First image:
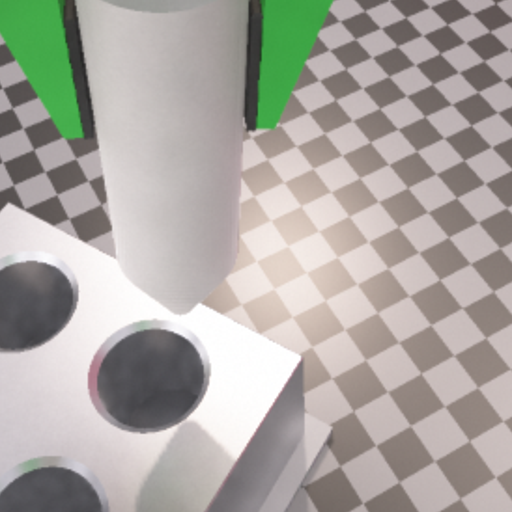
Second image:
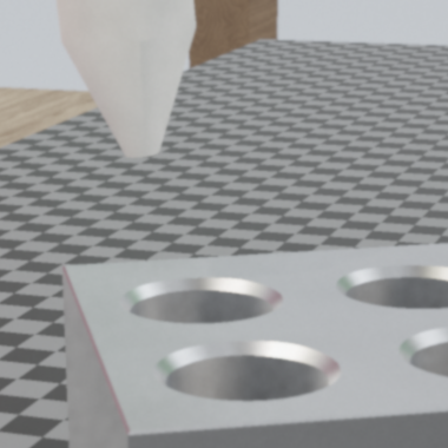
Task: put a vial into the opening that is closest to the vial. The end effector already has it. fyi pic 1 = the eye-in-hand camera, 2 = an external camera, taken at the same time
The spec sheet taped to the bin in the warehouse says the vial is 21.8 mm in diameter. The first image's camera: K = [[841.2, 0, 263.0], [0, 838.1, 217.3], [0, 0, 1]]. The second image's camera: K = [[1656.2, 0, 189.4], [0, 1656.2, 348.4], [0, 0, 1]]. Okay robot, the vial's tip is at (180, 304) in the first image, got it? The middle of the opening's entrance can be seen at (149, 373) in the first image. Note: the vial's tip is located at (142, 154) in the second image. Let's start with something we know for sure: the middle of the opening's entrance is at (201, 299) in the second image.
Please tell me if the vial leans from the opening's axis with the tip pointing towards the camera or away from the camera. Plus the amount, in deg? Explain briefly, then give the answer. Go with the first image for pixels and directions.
Tip at (180, 304)
50 mm back along its center line: (170, 131)
If it were straight, that would be at (139, 142)
The difference has a component of 2.7 px away from the camera
At about 5.08 px/mm, that's 2.7 / 5.08 = 0.5 mm
Its tail end leans asin(0.5 / 50) = 1° that way, so its tip points towards the camera
=> Towards, 1°

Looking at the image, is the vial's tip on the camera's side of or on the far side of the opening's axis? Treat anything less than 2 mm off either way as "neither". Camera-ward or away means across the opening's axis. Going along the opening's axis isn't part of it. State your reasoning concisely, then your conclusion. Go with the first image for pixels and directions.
The first image: tip at (180, 304), opening at (149, 373)
The second image: tip at (142, 154), opening at (201, 299)
Let g be the gap along the axis, d the offset away from the first image's camera, and s the offset to the right in the first image
s ≈ 10.4 mm
In the first image it looks 10.5 mm out along the axis: 0.44 g + 0.9 d - 0.06 s = 10.5
In the second image it looks 23.9 mm out along the axis: 0.96 g - 0.24 d + 0.14 s = 23.9
Solving: g = 23.6 mm, d = 0.8 mm
=> neither

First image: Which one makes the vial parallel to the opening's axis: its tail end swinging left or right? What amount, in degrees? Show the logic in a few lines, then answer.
Tip at (180, 304)
50 mm back along its center line: (170, 131)
If it were straight, that would be at (139, 142)
The difference has a component of 33.2 px right
At about 6.71 px/mm, that's 33.2 / 6.71 = 4.9 mm
Its tail end leans asin(4.9 / 50) = 6° that way, so its tip points left
=> Left, 6°

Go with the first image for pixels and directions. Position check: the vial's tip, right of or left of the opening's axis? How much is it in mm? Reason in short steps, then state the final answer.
Tip at (180, 304), opening at (149, 373)
Gap along the axis ≈ 23.6 mm
Pushed straight in, it lands at (193, 355)
Its miss has a component of 47.9 px right
Scale that way ≈ 4.61 px/mm
Offset = 47.9 / 4.61 = 10.4 mm
=> Right, 10.4 mm
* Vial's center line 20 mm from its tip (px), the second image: (128, 31)
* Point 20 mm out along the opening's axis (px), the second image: (200, 181)
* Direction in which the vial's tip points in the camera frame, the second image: [0.11, 0.96, 0.27]
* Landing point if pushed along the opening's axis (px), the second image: (145, 293)
